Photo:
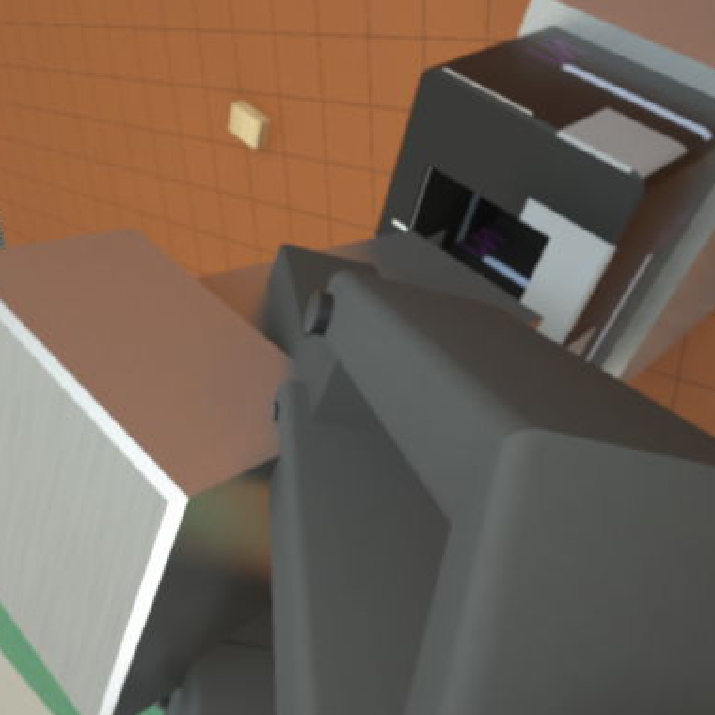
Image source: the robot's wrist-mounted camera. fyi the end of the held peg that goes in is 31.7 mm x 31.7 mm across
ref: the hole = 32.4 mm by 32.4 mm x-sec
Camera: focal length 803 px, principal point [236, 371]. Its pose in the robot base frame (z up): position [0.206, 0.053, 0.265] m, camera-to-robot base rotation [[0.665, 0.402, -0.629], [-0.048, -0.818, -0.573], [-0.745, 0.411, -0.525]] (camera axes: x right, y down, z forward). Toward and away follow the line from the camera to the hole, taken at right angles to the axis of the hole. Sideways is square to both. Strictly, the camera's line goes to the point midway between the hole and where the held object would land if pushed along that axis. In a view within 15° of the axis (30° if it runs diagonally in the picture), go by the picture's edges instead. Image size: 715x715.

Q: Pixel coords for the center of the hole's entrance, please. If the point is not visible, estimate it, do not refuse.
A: [462, 259]
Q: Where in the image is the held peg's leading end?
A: [439, 338]
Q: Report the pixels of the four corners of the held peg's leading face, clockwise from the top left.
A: [410, 229], [544, 317], [467, 444], [353, 354]
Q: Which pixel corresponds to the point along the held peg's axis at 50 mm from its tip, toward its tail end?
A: [270, 405]
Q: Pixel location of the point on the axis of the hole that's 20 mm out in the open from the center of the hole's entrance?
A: [406, 291]
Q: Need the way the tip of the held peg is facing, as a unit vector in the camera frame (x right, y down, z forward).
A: [0.70, -0.24, 0.67]
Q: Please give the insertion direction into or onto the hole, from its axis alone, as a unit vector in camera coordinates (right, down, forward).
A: [0.75, -0.41, 0.53]
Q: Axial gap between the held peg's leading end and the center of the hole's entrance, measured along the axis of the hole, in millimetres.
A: 26 mm
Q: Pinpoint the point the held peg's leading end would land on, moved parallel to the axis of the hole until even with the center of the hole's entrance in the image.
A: [512, 291]
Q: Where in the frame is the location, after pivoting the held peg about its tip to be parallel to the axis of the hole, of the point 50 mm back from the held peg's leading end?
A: [256, 453]
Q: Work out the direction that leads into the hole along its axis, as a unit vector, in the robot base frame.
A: [0.00, 0.00, -1.00]
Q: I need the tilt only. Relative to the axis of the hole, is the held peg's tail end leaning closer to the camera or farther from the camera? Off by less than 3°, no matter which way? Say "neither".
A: closer
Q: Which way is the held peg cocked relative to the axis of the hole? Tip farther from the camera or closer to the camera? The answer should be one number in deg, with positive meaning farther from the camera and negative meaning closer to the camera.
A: 11
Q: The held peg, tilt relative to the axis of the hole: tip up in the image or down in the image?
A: down
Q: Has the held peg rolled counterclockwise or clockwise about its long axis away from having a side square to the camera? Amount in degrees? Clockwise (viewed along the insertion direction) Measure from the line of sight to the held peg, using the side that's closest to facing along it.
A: counterclockwise, 36°
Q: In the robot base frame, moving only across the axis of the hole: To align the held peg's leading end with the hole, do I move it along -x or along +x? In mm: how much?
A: -x, 13 mm
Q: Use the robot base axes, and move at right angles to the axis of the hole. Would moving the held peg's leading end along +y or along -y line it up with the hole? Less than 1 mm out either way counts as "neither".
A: +y
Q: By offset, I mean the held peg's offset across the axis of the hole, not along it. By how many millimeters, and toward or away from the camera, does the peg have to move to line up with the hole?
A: 7 mm away from the camera.
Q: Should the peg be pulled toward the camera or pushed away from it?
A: pushed
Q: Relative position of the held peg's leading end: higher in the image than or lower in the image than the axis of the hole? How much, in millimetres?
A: lower, 12 mm
